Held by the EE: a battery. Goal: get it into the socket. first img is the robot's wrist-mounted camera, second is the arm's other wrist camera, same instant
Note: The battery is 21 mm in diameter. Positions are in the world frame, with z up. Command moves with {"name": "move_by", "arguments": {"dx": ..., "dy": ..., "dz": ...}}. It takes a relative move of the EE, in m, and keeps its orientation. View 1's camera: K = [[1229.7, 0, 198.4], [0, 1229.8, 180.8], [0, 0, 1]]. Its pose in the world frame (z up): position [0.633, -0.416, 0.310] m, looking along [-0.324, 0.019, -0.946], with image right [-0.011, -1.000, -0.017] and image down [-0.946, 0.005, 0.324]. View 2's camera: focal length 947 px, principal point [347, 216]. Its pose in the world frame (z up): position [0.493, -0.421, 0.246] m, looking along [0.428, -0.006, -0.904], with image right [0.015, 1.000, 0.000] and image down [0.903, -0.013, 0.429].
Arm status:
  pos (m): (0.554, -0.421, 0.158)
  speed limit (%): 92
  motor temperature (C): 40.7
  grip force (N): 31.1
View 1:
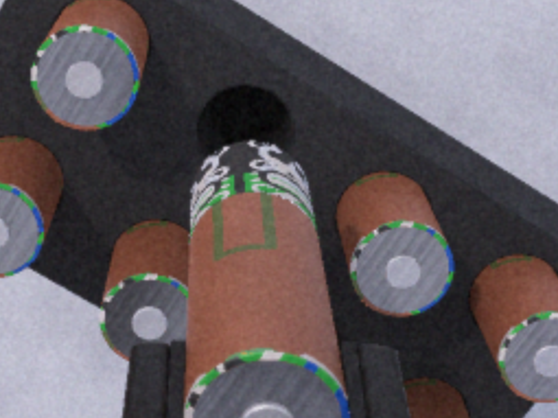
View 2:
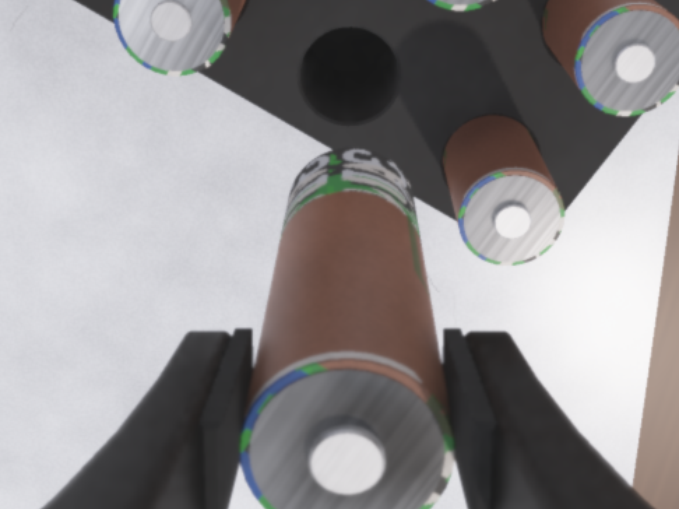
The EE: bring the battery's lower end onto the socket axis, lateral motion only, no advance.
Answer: {"name": "move_by", "arguments": {"dx": -0.005, "dy": 0.000, "dz": 0.000}}
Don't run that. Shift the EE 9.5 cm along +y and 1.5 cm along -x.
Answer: {"name": "move_by", "arguments": {"dx": -0.015, "dy": 0.095, "dz": 0.000}}
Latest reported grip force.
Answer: 31.1 N
